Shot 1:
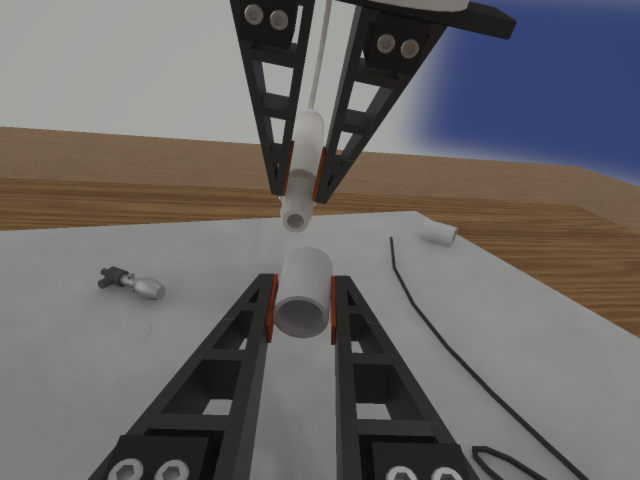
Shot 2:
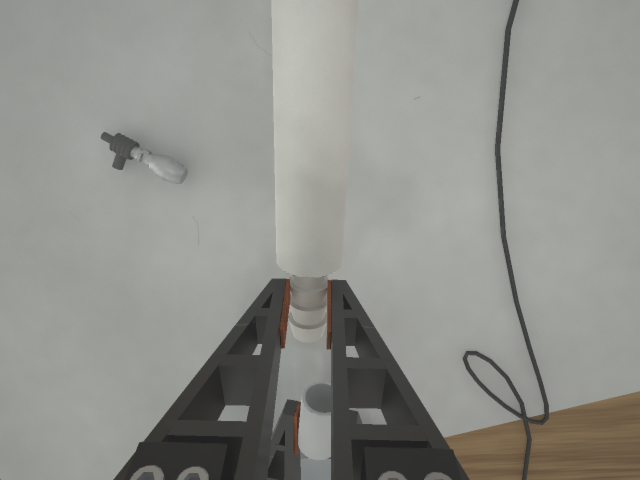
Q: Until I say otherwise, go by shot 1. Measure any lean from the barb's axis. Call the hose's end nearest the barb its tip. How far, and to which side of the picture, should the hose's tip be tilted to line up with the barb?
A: 3° to the left
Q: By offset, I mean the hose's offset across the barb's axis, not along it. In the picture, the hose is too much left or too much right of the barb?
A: Too much right
